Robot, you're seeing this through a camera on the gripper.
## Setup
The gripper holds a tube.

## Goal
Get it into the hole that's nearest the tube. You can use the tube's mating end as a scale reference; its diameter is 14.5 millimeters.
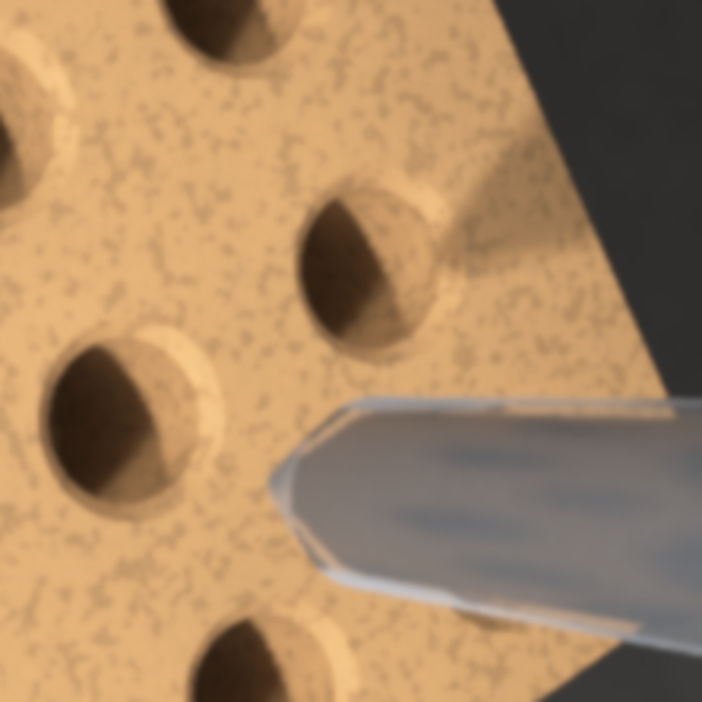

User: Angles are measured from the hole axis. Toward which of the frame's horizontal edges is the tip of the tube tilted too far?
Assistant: Toward the top edge
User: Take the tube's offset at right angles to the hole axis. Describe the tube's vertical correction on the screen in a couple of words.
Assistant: Move it up
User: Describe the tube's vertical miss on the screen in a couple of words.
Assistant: Too far down
